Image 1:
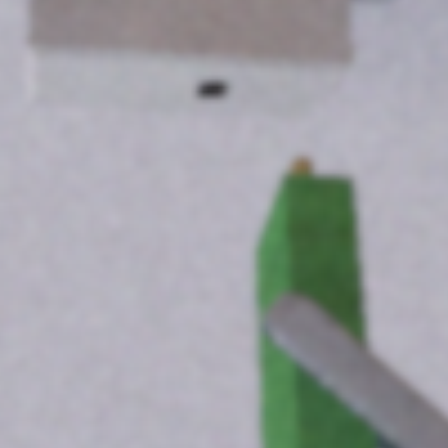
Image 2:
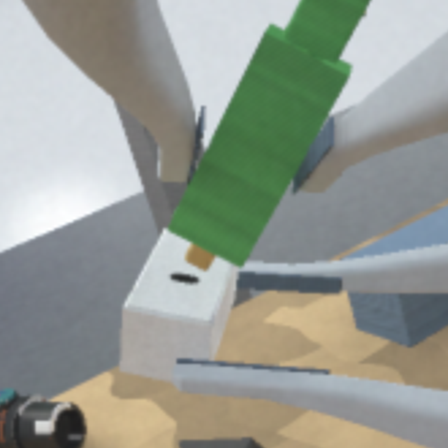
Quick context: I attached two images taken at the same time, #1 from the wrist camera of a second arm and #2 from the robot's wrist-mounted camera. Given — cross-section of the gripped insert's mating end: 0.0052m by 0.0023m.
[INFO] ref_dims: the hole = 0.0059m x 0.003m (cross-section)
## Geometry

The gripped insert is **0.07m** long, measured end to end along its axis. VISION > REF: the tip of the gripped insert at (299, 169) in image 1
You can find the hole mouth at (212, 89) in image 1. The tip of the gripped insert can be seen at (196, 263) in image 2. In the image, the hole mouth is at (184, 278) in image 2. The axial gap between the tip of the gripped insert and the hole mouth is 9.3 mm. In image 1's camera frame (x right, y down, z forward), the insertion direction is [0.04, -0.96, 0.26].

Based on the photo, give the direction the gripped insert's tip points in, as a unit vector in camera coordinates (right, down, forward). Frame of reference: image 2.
[-0.39, 0.74, 0.55]
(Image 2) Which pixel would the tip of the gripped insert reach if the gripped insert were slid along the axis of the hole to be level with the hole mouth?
(191, 305)
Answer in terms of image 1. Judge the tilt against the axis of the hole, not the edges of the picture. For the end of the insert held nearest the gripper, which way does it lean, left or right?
right
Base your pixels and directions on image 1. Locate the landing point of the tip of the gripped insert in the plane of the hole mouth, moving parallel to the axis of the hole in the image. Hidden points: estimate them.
(298, 84)
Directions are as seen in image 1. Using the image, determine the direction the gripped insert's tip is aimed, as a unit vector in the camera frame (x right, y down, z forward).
[0.03, -0.83, 0.56]
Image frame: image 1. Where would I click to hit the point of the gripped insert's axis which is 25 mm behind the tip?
(312, 392)
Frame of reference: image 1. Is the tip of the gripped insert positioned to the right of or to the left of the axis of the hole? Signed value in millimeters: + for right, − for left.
9.1
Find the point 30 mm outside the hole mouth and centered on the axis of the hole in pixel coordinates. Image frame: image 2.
(197, 140)
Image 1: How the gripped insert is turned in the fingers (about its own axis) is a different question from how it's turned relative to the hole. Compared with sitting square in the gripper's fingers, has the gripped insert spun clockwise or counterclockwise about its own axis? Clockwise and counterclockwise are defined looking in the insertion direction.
Clockwise
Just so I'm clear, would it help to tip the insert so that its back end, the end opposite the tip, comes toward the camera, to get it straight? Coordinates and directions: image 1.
No
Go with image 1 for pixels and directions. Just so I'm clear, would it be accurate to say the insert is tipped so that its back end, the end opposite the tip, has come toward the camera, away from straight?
Yes
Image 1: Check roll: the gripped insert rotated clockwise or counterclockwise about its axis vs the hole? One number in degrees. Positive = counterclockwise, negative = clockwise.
-1
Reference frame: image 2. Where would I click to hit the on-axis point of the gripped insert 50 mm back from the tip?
(321, 26)
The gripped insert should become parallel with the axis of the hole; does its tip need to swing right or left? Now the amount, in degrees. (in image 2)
Right, 18°
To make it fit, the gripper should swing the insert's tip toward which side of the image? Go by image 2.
Right
